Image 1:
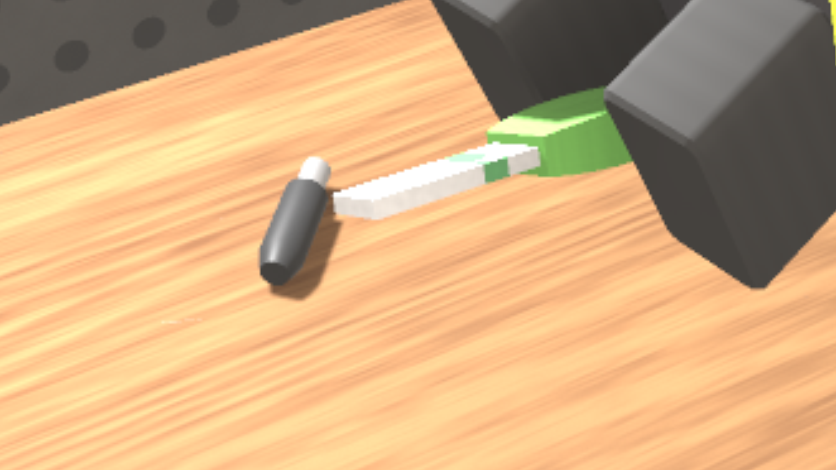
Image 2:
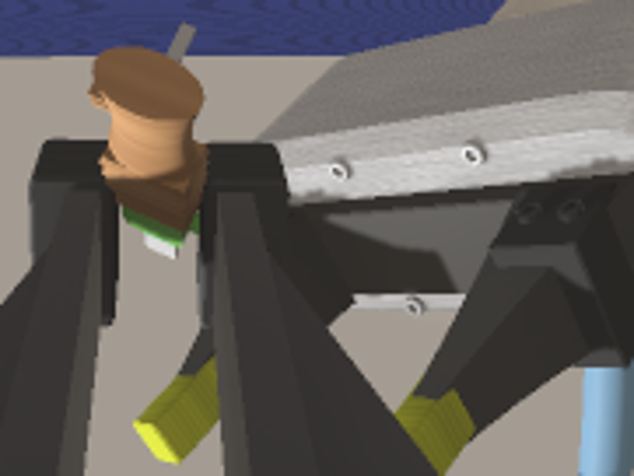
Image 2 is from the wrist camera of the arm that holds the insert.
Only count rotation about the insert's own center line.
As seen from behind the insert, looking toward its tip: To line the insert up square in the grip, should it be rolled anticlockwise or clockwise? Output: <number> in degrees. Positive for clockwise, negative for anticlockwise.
-23.3
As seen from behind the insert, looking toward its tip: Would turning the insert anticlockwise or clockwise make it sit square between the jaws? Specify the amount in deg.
Anticlockwise, 23.3°
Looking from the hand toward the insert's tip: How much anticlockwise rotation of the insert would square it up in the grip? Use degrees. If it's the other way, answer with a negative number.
23.3
